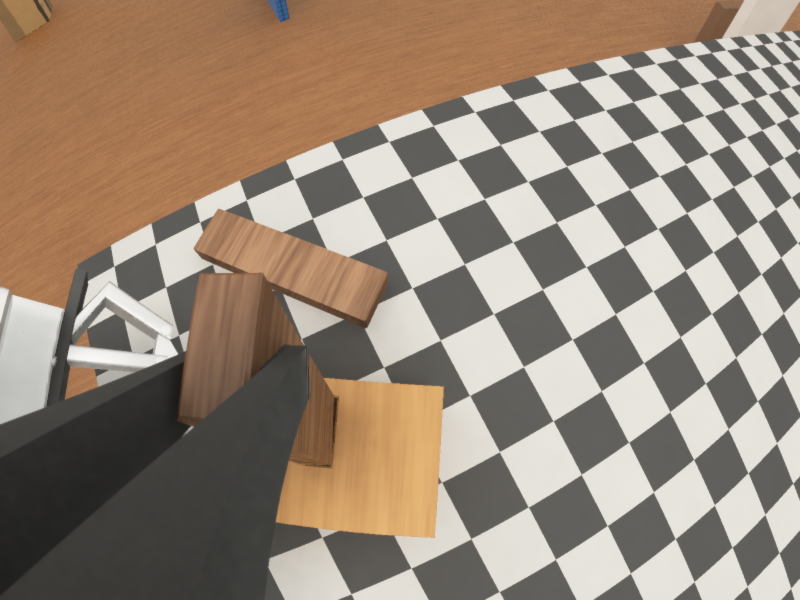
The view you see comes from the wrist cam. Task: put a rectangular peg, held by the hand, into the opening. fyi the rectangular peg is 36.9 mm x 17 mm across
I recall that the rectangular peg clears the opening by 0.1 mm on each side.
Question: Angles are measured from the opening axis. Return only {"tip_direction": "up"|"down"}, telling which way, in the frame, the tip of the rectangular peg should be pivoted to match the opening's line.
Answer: {"tip_direction": "up"}
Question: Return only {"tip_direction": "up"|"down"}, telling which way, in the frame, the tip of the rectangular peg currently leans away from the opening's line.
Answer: {"tip_direction": "down"}
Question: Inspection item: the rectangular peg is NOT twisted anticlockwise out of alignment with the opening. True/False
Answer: False
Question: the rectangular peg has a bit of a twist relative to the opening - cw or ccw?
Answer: ccw
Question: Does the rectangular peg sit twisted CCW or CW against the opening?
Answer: It sits twisted 4° CCW.
